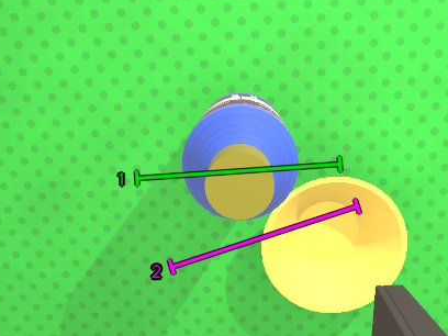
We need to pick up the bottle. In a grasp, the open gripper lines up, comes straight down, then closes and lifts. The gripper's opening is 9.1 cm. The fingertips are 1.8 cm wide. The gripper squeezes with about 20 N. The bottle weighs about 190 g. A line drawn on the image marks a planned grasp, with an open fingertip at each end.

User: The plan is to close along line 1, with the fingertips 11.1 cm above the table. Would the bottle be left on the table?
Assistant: No.
